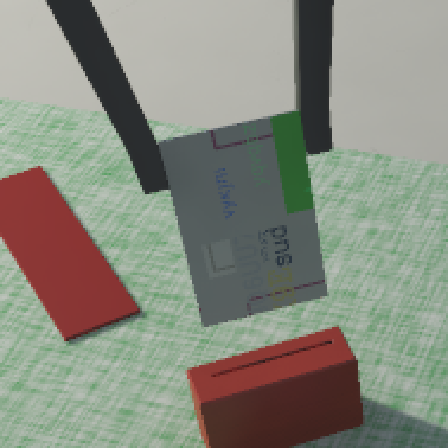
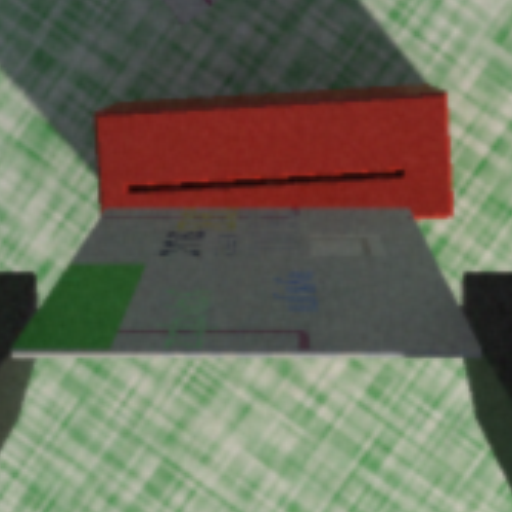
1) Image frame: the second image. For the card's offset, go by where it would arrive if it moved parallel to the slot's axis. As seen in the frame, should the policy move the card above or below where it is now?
Above
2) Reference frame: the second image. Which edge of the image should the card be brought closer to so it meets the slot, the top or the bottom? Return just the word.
top
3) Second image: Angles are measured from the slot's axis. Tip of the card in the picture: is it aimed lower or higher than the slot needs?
higher
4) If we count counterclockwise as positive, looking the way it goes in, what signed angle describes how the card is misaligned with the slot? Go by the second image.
-3°
